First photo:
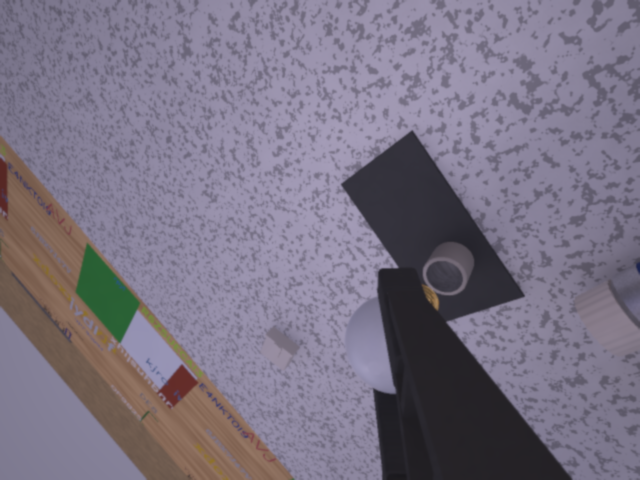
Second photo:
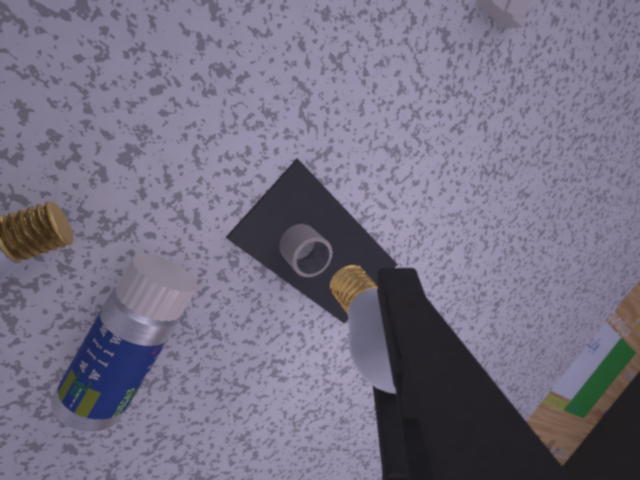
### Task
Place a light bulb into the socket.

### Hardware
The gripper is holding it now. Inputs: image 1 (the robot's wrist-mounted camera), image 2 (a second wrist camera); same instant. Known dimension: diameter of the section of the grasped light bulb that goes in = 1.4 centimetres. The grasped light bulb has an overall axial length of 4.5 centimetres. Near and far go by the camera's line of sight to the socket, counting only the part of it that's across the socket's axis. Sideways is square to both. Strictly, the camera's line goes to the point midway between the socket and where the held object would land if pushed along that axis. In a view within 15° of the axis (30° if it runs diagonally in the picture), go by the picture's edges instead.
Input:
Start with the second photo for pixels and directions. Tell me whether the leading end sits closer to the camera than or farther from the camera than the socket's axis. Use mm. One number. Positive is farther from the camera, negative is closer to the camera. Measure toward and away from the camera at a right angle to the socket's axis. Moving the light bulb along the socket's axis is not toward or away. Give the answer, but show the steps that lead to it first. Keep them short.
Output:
The second photo: leading end at [346, 279], socket at [313, 258]
The first photo: leading end at [420, 300], socket at [444, 276]
Let g be the gap along the axis, d the offset away from the second photo's camera, and s the offset downward in the second photo
s ≈ -3.0 mm
In the second photo it looks 13.8 mm out along the axis: 0.61 g + 0.79 d + 0.01 s = 13.8
In the first photo it looks 11.6 mm out along the axis: 0.54 g - 0.52 d - 0.66 s = 11.6
Solving: g = 19.9 mm, d = 2.2 mm
So: 2.2
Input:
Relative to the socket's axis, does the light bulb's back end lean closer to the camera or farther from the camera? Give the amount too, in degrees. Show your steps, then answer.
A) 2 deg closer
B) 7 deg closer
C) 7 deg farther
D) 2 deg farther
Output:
If it were straight, the light bulb would be seen about 43° from end-on
It's seen about 50° from end-on
Its back end leans 50 - 43 = 7° farther from the camera, so its leading end points closer to the camera
So: C
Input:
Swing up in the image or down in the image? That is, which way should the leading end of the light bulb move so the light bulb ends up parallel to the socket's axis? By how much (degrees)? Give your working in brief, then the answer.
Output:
Leading end at [346, 279]
20 mm back along its center line: [376, 317]
If it were straight, that would be at [377, 309]
The difference has a component of 6.0 px down in the image
At about 3.14 px/mm, that's 6.0 / 3.14 = 1.9 mm
Its back end leans asin(1.9 / 20) = 5° that way, so its leading end points up in the image
So: 5 deg down
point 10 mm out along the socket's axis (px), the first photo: [437, 289]
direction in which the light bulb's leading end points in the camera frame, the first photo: [0.49, -0.27, 0.83]
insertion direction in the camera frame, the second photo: [-0.44, -0.39, 0.81]
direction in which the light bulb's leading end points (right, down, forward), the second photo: [-0.43, -0.52, 0.73]
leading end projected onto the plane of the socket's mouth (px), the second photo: [321, 255]
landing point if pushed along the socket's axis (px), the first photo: [434, 274]
